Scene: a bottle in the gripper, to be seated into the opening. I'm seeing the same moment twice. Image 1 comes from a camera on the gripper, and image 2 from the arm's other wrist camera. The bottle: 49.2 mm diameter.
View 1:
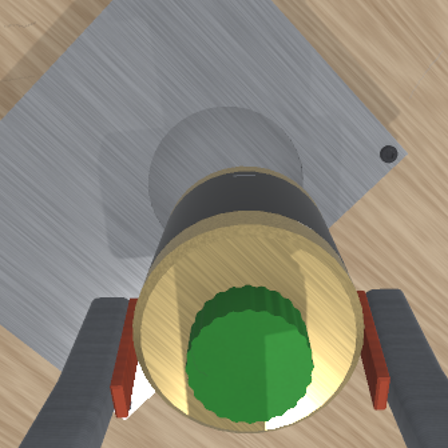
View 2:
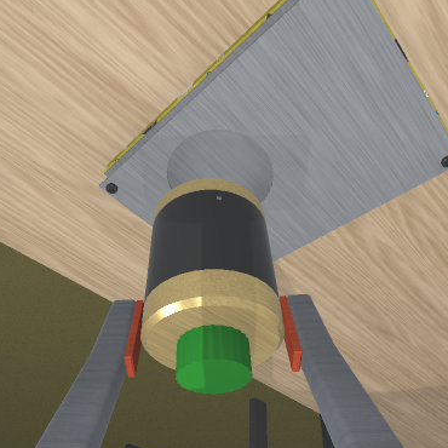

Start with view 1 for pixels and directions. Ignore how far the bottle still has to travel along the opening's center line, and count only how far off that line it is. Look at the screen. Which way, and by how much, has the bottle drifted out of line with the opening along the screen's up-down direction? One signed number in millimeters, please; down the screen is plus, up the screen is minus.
+8.5 mm
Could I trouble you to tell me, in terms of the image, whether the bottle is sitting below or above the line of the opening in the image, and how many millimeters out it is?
Below, 8.5 mm
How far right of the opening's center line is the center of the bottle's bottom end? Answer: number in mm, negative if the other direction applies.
2.4
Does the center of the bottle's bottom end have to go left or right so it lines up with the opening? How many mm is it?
Left, 2.4 mm
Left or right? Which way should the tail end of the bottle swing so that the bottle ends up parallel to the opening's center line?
Right
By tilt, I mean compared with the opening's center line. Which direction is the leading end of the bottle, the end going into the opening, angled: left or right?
right
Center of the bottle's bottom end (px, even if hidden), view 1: (245, 243)
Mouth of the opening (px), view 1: (226, 184)
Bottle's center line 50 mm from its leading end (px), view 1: (247, 313)
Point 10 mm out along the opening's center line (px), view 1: (228, 191)
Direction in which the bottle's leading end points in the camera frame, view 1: [-0.01, -0.30, 0.95]
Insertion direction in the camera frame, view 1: [-0.11, -0.29, 0.95]
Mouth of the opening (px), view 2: (219, 177)
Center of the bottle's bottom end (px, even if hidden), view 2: (209, 220)
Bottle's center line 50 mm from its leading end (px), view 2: (212, 313)
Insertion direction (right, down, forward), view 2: [0.07, -0.73, 0.68]
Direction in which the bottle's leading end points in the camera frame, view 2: [-0.02, -0.73, 0.68]
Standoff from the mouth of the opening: 44.0 mm
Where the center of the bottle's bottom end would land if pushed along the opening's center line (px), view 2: (215, 164)
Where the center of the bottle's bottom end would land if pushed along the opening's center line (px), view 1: (233, 206)
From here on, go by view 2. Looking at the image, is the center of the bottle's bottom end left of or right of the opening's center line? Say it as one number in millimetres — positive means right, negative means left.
-3.0
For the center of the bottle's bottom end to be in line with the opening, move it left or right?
Right
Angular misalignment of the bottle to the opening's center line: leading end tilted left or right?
Left
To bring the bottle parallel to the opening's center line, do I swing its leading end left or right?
Right
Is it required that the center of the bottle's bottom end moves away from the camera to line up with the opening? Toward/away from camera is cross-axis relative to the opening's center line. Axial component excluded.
Yes
